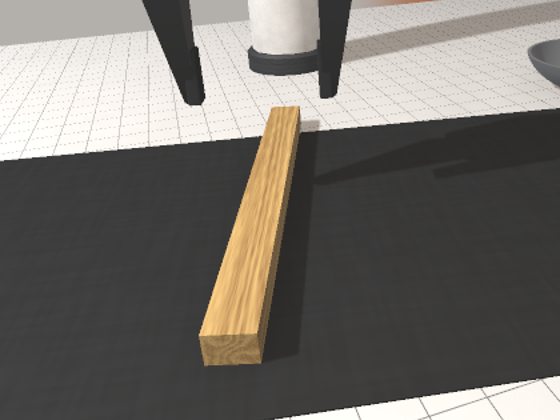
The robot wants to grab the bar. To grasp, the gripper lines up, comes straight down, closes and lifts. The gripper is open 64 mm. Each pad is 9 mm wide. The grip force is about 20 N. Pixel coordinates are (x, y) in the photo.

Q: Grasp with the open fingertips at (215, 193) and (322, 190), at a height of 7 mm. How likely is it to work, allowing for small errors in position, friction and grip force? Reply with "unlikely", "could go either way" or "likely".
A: likely
